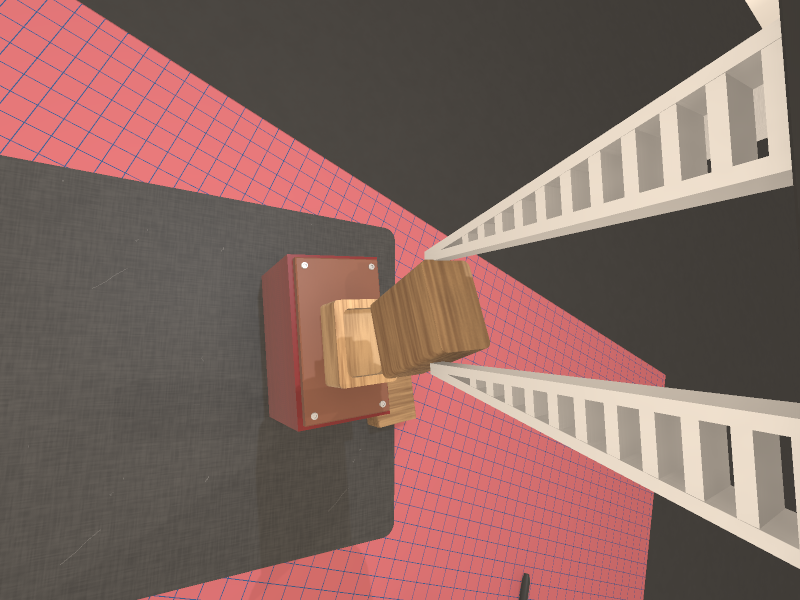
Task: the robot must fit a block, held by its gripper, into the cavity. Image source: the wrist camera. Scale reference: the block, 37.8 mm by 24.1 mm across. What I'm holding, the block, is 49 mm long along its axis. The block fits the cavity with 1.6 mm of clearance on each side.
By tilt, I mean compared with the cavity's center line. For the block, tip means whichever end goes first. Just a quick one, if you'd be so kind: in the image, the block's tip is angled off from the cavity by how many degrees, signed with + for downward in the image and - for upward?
+13°

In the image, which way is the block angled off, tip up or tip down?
Tip down

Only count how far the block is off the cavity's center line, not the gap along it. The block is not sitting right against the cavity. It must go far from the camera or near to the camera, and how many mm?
Far from the camera, by 6.1 mm.

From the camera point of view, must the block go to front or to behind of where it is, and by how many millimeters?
To behind, 6.1 mm
